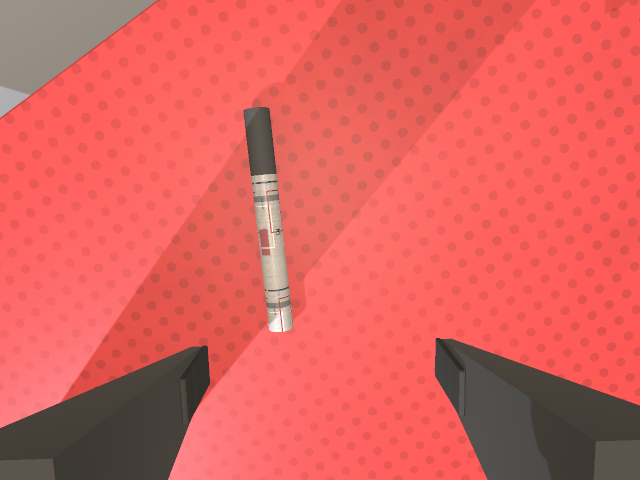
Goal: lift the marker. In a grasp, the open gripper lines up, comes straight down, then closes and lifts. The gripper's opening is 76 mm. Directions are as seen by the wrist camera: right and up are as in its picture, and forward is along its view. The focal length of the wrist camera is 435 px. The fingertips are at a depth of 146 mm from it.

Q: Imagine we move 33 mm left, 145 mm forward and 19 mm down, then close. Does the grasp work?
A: Yes.

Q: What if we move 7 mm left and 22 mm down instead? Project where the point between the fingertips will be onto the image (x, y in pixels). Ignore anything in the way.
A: [300, 425]

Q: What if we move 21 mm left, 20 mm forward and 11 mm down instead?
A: [267, 374]
